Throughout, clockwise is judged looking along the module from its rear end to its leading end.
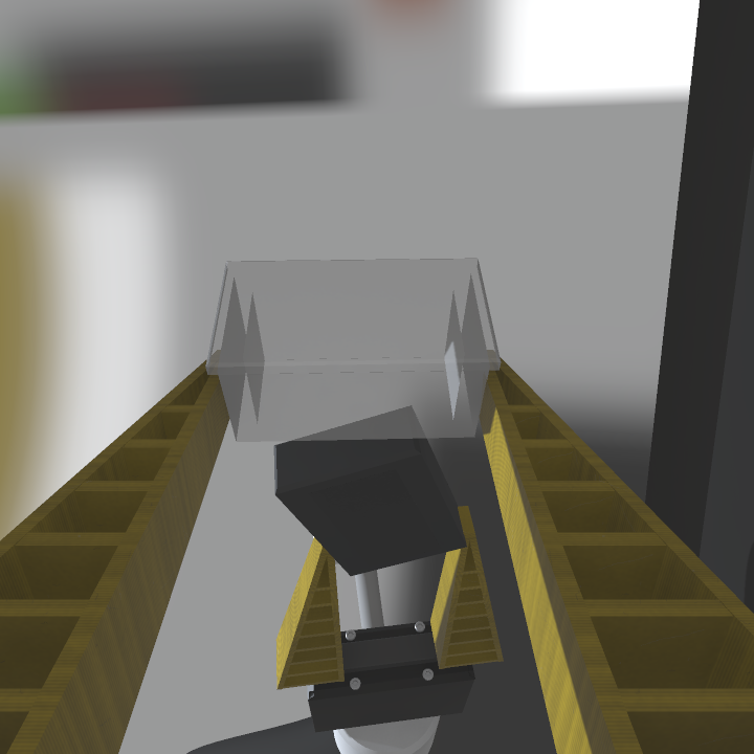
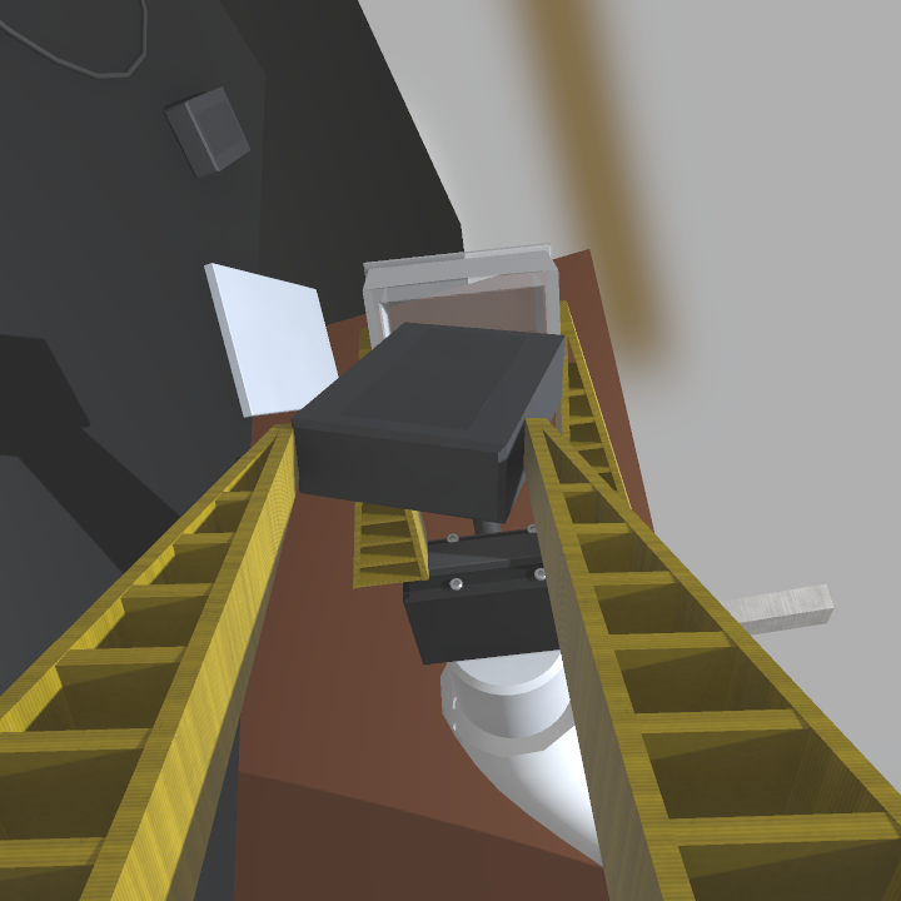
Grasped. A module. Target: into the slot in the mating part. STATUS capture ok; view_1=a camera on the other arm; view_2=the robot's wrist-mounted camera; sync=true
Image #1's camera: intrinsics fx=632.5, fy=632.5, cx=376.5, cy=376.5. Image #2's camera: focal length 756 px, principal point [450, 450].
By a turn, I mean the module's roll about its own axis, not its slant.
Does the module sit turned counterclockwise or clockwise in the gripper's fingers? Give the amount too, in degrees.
0°
